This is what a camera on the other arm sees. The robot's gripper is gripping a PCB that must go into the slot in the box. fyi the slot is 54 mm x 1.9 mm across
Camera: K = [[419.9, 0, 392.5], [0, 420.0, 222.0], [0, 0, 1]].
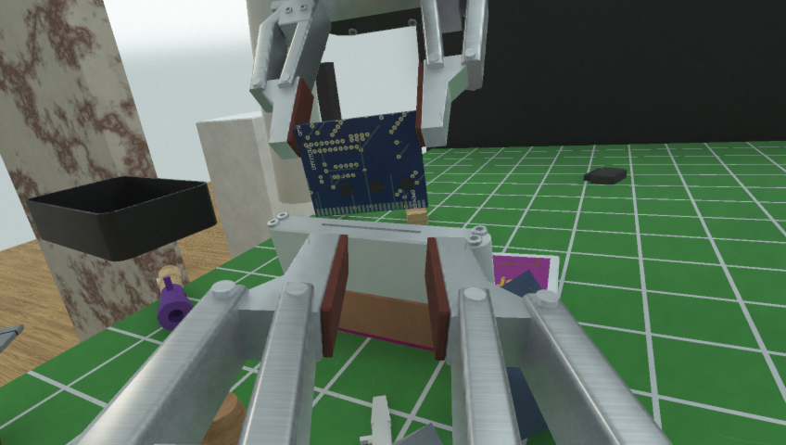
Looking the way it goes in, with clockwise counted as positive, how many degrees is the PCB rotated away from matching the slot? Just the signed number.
-20
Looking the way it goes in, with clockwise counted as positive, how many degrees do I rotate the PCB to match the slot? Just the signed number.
+20
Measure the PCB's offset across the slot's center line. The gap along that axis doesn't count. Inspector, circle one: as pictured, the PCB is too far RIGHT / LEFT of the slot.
Right
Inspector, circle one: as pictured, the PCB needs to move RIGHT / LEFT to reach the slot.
Left
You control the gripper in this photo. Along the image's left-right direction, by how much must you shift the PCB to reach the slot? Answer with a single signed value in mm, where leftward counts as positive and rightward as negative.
+3.0 mm
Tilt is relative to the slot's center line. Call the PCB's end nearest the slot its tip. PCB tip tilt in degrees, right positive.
-2
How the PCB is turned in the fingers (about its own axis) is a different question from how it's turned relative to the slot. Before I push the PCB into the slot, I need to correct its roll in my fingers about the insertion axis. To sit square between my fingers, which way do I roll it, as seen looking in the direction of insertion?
Clockwise
